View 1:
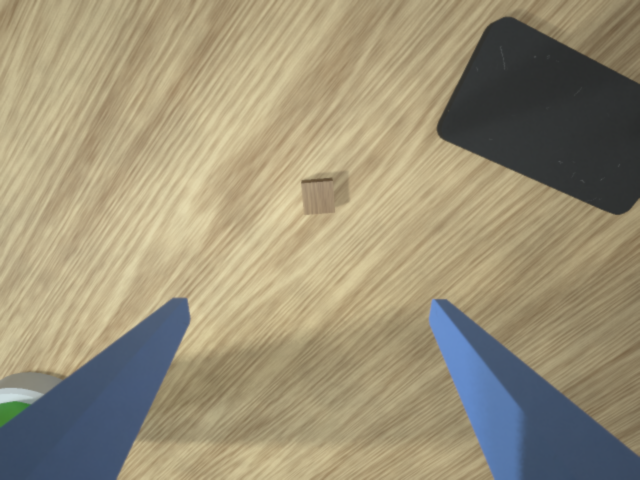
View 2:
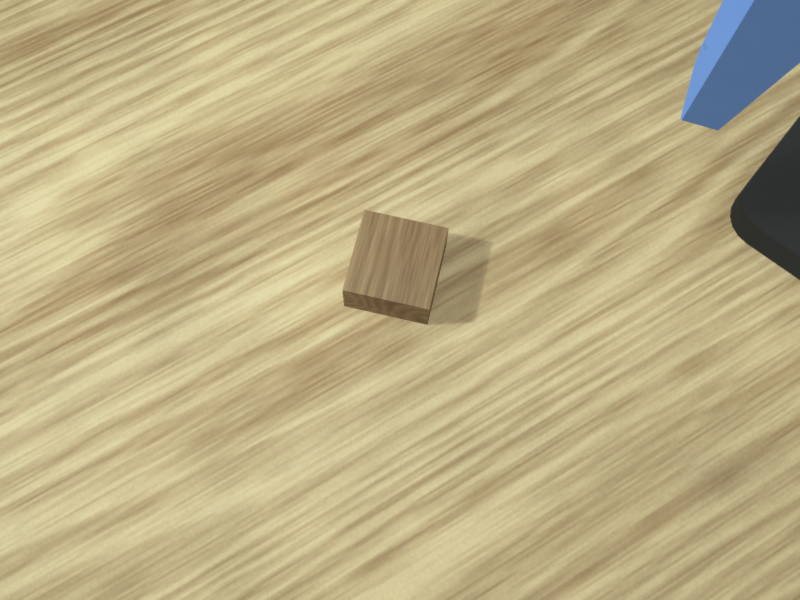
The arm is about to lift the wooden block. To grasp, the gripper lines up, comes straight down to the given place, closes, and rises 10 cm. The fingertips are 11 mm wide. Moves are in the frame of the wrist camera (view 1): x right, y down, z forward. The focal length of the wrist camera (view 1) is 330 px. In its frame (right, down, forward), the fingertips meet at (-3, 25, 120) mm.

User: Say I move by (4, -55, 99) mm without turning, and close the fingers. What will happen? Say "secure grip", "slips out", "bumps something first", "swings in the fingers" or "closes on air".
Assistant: secure grip
